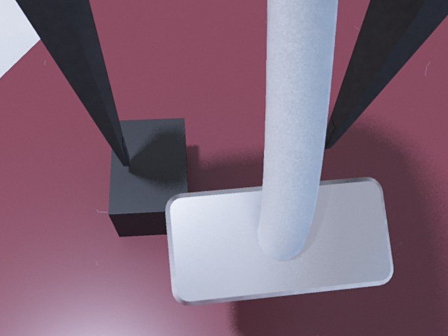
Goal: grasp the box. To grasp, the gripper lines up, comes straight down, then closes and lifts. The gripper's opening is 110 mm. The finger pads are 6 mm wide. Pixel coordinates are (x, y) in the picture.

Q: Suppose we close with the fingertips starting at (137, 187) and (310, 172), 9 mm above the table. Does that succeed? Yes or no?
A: No
